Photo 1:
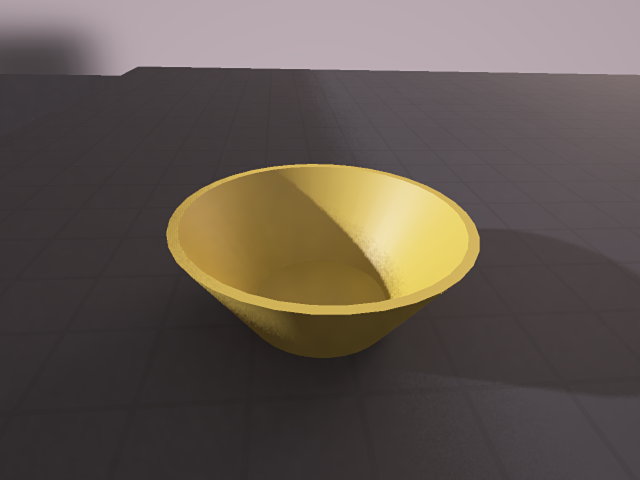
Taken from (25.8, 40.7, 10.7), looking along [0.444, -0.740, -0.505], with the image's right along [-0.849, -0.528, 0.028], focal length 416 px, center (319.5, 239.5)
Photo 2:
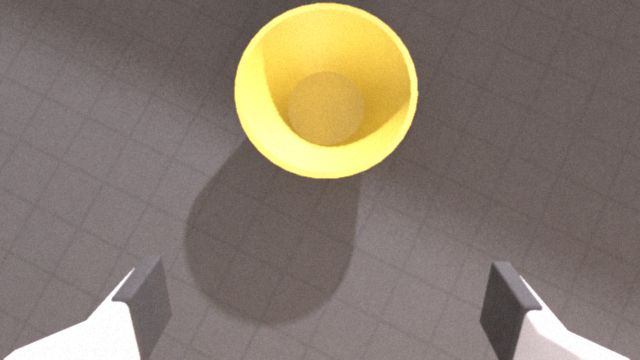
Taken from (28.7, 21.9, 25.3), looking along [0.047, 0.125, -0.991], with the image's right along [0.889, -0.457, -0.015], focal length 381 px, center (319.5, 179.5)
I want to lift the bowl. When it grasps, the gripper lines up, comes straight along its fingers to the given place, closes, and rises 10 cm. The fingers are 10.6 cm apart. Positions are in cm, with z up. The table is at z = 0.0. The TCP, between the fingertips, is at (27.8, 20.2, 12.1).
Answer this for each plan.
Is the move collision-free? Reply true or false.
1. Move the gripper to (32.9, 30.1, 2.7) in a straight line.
false
